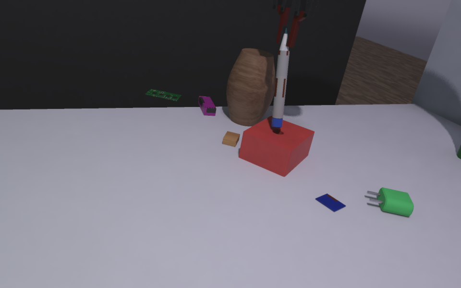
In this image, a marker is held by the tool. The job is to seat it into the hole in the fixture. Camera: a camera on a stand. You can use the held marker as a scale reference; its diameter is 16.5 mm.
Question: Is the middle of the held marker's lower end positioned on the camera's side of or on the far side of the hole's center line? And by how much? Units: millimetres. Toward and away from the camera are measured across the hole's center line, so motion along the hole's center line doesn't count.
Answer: Hard to tell from this view: probably between 5.0 mm to the camera's side and 12.0 mm to the far side. A closer look or another angle would help.

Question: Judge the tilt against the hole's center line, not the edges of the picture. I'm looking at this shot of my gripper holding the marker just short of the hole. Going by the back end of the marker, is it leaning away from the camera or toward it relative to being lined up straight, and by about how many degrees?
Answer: Away from the camera, 11.2°

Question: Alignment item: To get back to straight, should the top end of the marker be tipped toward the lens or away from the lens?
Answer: The top end should be tipped 11.2° toward the lens.

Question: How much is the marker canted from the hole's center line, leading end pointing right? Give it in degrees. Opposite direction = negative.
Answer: 7.6

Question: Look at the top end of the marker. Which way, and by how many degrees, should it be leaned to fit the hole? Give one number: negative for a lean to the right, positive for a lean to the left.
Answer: -7.6°
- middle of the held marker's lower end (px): [276, 126]
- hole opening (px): [278, 131]
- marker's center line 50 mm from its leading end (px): [279, 94]
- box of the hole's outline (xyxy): [272, 129, 283, 134]
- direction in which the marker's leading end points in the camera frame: [-0.07, 0.97, 0.24]
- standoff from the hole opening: 6.2 mm
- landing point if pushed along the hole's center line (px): [275, 130]
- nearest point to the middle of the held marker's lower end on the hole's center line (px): [279, 128]
